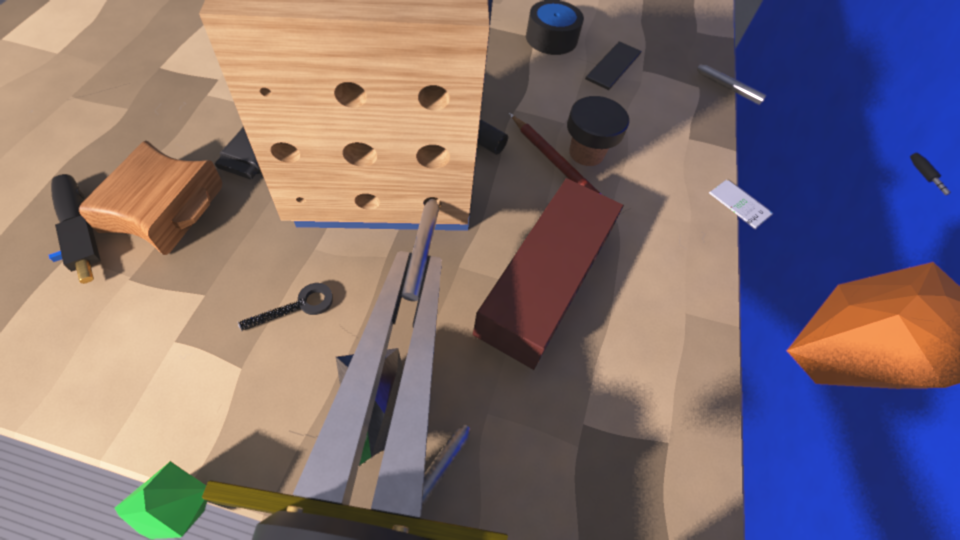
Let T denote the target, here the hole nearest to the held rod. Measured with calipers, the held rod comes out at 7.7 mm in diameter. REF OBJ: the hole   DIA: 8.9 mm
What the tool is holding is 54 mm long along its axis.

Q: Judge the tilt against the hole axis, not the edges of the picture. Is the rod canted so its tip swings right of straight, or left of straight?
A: Right

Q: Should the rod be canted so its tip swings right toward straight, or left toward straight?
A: Left

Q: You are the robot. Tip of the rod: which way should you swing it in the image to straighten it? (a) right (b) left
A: b

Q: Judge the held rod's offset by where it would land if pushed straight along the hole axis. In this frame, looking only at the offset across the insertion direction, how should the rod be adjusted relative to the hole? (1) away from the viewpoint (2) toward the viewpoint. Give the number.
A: 1

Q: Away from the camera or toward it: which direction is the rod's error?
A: Toward the camera.

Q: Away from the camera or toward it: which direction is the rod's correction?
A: Away from the camera.
